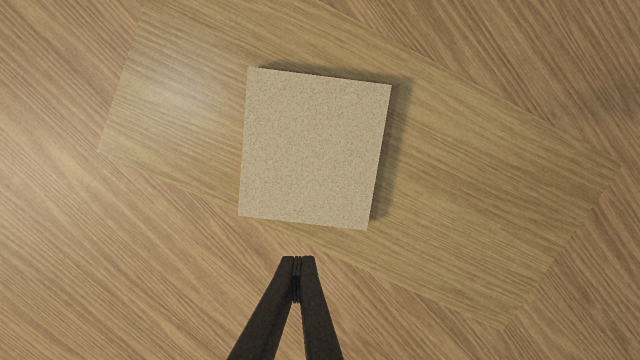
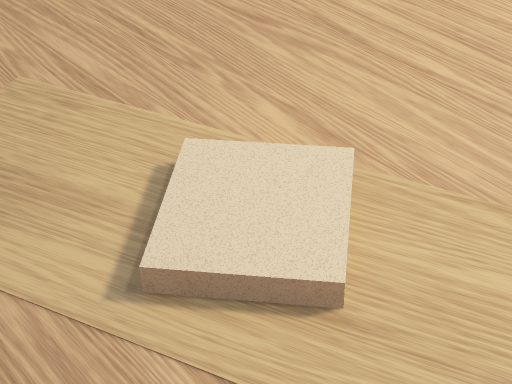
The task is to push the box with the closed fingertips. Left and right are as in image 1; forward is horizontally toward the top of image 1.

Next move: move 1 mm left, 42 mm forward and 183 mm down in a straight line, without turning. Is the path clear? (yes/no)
no
